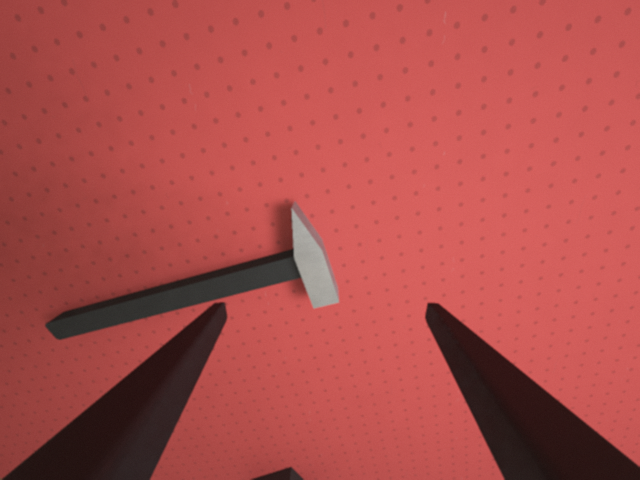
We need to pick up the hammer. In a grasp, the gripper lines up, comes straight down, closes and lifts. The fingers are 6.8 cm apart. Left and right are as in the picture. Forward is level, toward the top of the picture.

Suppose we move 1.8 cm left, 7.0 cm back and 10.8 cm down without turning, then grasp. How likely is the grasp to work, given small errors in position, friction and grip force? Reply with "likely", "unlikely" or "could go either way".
likely

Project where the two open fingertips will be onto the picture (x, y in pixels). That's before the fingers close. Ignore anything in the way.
(262, 296) and (343, 296)

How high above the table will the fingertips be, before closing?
0.9 cm

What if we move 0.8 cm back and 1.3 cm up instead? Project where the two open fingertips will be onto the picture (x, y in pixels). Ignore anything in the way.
(215, 357) and (437, 358)

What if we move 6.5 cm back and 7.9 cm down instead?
(277, 314) and (371, 314)

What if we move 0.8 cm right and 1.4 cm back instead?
(252, 340) and (441, 341)
